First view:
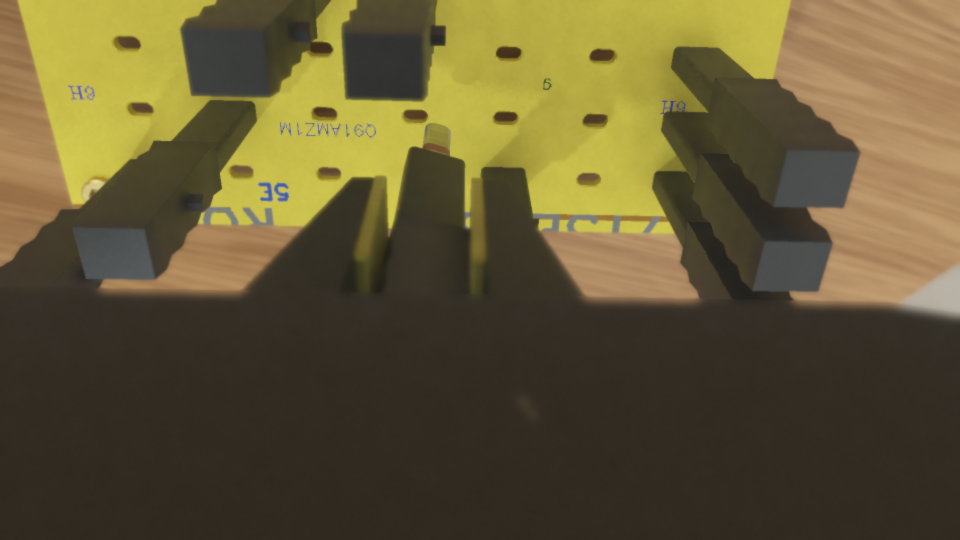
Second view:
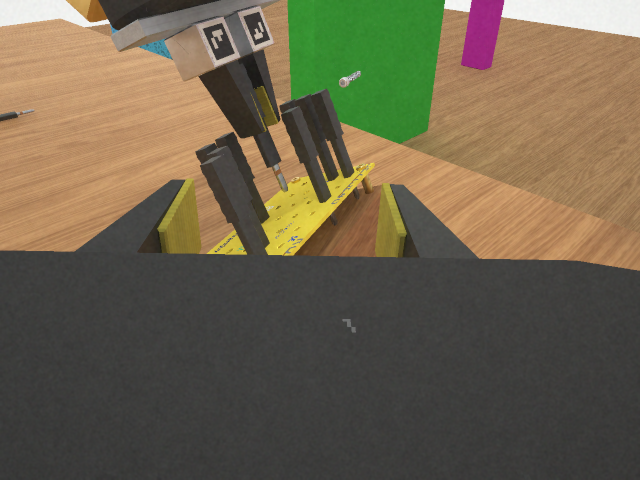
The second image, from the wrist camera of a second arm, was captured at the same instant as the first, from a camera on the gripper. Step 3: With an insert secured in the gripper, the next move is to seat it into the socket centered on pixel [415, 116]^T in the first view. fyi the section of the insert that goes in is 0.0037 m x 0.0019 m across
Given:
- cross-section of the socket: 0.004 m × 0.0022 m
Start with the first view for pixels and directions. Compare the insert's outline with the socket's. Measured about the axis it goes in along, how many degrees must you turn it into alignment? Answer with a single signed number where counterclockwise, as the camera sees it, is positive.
+15 degrees
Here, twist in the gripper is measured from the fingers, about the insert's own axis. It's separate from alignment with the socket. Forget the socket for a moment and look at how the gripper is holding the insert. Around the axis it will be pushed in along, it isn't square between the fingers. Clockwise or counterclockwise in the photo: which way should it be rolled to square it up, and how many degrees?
counterclockwise, 15 degrees
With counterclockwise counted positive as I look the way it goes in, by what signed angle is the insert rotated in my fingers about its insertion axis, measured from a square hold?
-15°
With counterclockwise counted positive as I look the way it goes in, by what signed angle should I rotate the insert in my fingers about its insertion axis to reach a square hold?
15°
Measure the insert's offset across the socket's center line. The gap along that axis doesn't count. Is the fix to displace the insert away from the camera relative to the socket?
Yes
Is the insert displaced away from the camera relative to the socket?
No
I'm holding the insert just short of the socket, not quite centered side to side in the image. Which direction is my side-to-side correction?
Leftward.
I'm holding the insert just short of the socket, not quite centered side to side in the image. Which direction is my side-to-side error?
Rightward.
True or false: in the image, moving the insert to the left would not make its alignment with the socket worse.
True
